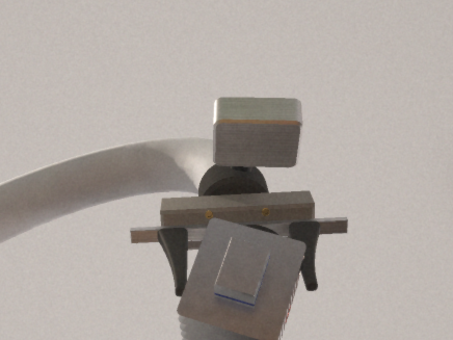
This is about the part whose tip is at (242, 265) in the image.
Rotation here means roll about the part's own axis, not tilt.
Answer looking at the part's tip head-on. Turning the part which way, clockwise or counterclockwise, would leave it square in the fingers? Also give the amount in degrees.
counterclockwise, 20°

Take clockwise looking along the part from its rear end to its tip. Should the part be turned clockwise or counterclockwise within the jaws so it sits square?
clockwise
